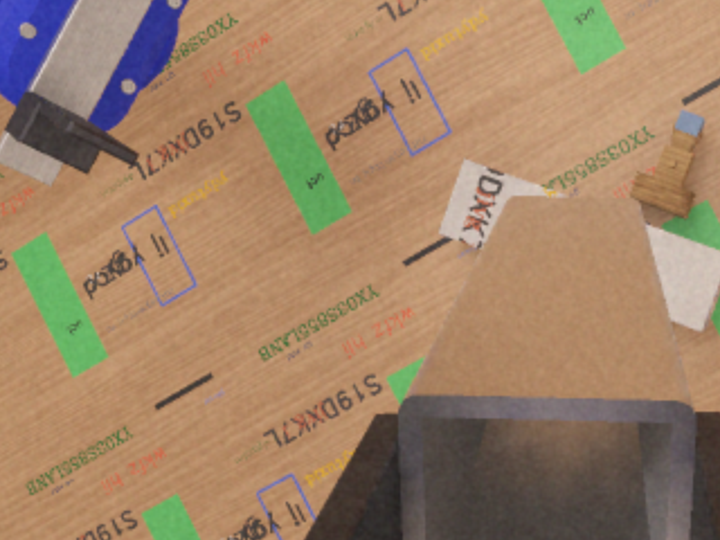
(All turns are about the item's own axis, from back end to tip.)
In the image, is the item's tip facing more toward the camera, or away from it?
Away
